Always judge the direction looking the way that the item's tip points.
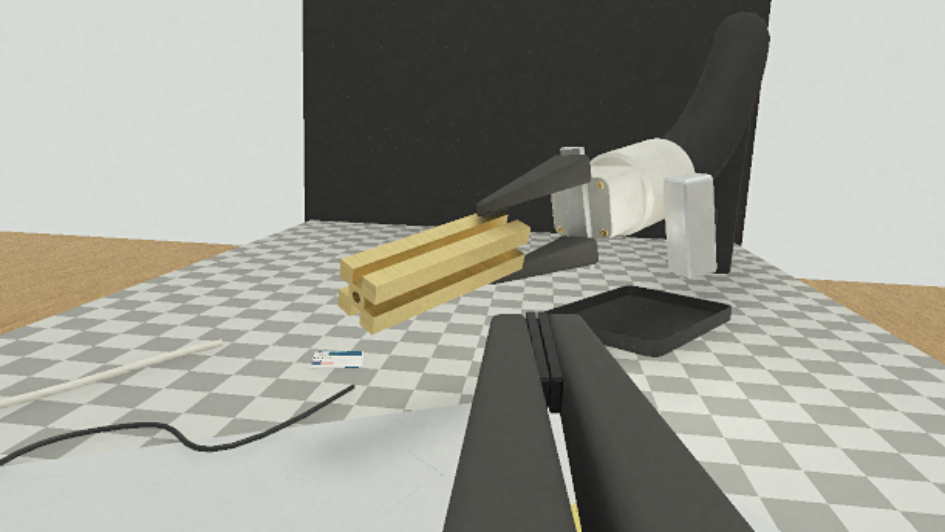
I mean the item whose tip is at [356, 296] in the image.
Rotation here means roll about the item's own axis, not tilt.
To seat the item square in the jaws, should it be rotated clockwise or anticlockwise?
clockwise

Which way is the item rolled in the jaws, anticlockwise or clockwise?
anticlockwise
